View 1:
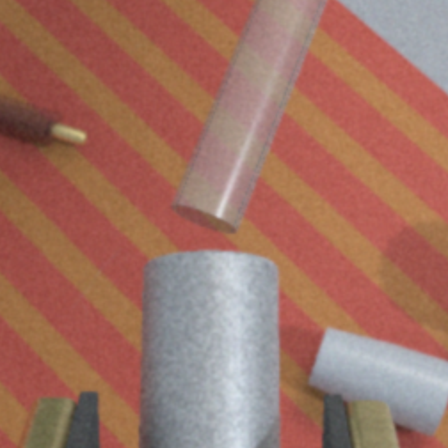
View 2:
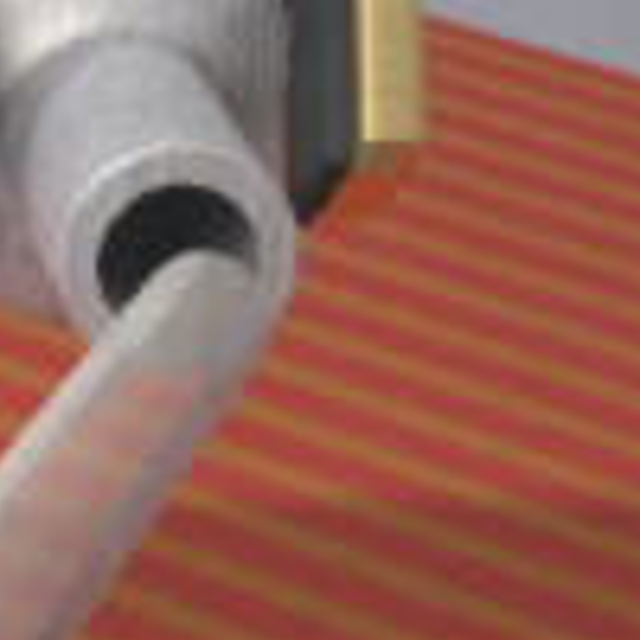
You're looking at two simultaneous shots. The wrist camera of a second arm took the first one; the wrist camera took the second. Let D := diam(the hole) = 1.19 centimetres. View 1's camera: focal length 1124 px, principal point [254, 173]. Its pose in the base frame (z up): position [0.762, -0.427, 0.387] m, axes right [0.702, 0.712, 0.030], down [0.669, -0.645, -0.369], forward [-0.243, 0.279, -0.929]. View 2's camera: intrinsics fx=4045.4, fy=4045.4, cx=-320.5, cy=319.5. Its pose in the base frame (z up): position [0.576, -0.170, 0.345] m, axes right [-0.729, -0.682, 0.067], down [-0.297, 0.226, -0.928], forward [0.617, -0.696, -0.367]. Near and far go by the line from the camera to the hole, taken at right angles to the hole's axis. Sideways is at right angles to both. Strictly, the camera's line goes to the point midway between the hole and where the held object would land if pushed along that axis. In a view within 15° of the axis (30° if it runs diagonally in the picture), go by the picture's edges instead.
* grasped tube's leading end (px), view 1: [203, 219]
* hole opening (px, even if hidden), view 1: [210, 266]
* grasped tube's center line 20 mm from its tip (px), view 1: [255, 89]
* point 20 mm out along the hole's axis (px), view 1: [211, 125]
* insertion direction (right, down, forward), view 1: [0.00, 0.95, -0.31]
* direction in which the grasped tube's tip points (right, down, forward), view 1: [-0.35, 0.90, -0.27]
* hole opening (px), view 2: [178, 262]
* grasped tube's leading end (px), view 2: [206, 318]
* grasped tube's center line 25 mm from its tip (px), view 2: [136, 412]
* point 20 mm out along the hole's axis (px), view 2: [228, 352]
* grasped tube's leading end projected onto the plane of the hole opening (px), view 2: [189, 287]
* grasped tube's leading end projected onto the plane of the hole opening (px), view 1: [203, 269]

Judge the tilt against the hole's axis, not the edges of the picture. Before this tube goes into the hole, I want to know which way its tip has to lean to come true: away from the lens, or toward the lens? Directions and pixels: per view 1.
Toward the lens

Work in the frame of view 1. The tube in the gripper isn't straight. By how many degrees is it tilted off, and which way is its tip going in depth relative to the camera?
3°, tip away from the camera

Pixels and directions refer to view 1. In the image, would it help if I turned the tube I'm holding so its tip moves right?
Yes

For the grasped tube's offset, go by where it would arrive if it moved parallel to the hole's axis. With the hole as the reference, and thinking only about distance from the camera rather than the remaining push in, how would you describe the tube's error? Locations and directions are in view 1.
Further from the camera than the target

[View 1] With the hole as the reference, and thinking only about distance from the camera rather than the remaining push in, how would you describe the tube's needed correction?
Closer to the camera

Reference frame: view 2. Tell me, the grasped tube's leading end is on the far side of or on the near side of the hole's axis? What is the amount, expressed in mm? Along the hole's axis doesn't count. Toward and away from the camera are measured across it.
2.1 mm to the far side
